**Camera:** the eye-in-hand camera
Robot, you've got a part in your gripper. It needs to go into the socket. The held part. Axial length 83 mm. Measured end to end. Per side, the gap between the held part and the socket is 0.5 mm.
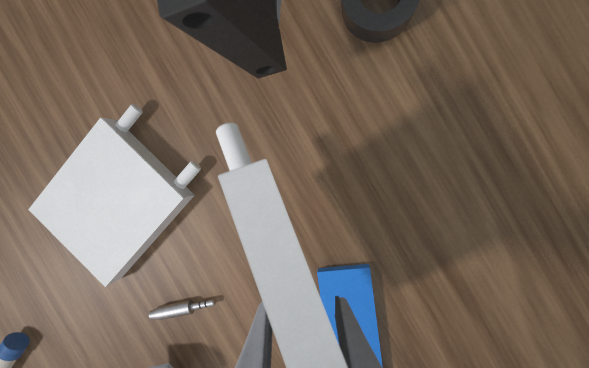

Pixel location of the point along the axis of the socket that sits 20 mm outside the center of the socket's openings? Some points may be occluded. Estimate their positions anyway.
(250, 114)
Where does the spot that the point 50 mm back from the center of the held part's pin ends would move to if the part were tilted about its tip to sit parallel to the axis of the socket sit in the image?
(257, 289)
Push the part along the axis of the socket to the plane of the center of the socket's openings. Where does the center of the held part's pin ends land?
(219, 74)
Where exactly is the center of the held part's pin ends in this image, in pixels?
(232, 150)
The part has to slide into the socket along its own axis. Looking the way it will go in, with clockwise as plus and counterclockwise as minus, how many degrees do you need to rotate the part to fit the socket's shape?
-26°
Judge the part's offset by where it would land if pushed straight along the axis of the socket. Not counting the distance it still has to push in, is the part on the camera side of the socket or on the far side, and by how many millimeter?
On the far side, 17.8 mm.
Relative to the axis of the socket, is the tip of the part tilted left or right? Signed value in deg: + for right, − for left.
-10
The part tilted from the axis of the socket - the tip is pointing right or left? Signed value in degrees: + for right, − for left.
-10
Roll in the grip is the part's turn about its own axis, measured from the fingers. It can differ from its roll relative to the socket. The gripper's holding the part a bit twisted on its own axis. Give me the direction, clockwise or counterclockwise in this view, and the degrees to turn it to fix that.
Counterclockwise, 6°
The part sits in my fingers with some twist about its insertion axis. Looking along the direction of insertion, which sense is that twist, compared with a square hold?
Clockwise
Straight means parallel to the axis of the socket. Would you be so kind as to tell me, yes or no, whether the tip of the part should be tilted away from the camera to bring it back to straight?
No
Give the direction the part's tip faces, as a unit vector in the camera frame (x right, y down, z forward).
[-0.37, -0.91, 0.18]
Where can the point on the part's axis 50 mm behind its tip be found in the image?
(283, 286)
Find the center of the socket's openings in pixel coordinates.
(238, 50)
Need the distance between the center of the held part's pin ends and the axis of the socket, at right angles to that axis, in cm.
1.94 cm
